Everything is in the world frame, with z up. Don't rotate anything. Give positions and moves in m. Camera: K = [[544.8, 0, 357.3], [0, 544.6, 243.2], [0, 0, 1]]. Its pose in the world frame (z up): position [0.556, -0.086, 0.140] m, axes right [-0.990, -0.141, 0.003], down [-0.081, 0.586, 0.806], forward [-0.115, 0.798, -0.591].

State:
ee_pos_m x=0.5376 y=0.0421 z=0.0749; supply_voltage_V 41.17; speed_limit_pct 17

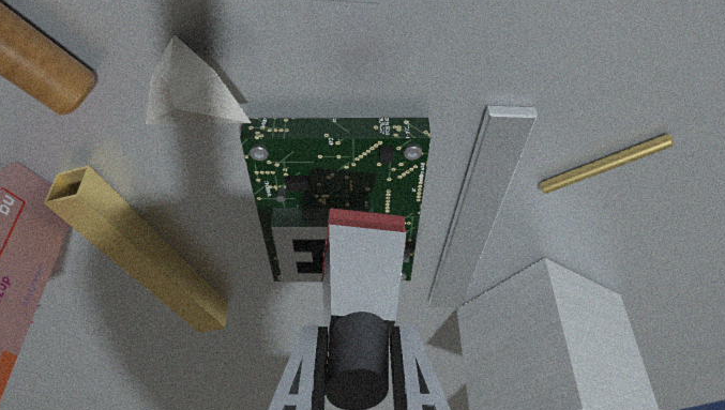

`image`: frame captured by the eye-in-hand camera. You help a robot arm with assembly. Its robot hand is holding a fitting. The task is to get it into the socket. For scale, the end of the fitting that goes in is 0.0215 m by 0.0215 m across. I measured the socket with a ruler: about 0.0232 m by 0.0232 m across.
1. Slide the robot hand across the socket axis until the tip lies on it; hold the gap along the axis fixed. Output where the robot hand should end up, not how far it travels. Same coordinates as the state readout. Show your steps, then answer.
Now at x=0.5376 y=0.0421 z=0.0749
Move by x=0.0079 y=0.0453 z=0.0000
x: 0.5376 + 0.0079 = 0.5455
y: 0.0421 + 0.0453 = 0.0874
z: 0.0749 + 0.0000 = 0.0749
So: x=0.5455 y=0.0874 z=0.0749
